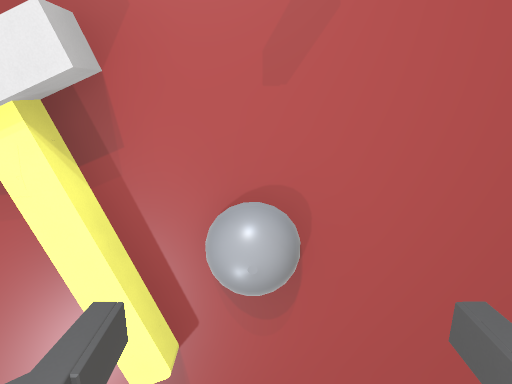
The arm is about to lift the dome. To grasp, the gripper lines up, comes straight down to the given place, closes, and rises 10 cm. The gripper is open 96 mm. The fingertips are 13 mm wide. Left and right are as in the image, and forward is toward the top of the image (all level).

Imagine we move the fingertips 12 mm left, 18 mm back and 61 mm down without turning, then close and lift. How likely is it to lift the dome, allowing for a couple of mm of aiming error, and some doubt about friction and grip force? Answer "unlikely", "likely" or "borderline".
borderline
